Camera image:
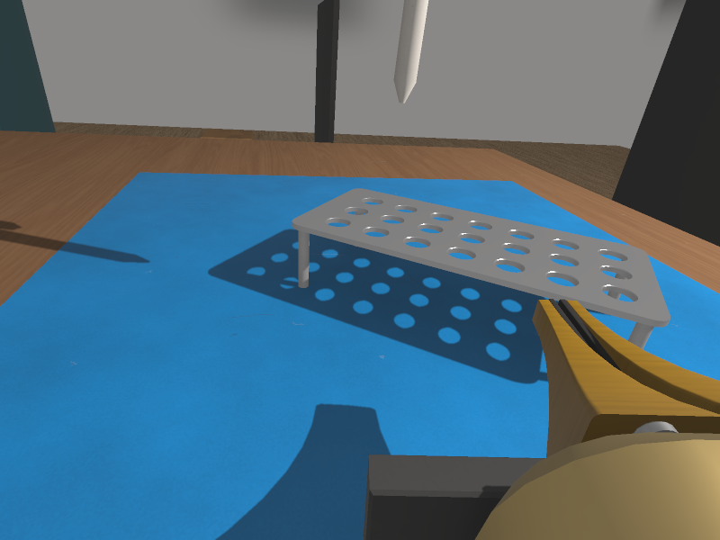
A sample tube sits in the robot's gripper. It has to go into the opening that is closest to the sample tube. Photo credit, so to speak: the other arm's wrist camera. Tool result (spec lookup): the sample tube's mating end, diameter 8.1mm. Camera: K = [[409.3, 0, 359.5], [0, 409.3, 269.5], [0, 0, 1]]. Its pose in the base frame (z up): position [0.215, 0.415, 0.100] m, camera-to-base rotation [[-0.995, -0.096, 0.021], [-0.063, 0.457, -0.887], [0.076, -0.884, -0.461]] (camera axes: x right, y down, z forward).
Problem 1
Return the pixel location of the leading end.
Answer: (401,102)
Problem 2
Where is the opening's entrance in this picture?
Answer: (375,231)
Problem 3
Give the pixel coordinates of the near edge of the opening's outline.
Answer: (375,236)
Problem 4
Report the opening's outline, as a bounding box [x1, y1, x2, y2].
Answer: [363, 226, 388, 236]
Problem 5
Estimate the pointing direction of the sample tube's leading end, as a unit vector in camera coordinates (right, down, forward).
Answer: [-0.11, 0.90, 0.43]
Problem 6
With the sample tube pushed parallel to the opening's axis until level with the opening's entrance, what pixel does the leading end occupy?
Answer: (386,235)
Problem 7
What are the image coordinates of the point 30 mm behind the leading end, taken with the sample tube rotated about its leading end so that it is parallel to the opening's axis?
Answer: (412,7)
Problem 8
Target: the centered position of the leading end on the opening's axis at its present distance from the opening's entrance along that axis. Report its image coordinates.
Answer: (389,101)
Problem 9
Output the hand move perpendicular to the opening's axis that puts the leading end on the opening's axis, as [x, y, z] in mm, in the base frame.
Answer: [4.7, -3.4, 0.0]
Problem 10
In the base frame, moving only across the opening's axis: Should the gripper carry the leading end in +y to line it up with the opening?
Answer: no
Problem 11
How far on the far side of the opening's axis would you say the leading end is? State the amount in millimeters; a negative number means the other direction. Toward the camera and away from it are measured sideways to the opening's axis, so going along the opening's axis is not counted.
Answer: -3.3
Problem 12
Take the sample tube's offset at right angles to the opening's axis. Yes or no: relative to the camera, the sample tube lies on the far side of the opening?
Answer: No
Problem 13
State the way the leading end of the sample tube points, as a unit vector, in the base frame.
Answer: [0.03, 0.04, -1.00]
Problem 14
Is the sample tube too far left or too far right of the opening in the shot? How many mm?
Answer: Right, 4.8 mm
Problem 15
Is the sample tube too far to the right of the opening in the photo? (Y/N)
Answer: Y
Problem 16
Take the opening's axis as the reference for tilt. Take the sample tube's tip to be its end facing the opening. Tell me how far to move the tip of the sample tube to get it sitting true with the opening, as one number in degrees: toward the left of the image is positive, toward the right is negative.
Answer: -1.8°
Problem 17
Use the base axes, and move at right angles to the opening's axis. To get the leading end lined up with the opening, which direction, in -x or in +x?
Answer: +x
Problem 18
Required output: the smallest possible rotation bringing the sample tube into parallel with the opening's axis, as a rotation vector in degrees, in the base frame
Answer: [-2, 2, 0]
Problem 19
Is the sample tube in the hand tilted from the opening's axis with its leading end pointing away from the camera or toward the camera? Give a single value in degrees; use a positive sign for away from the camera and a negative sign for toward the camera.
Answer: -2.3
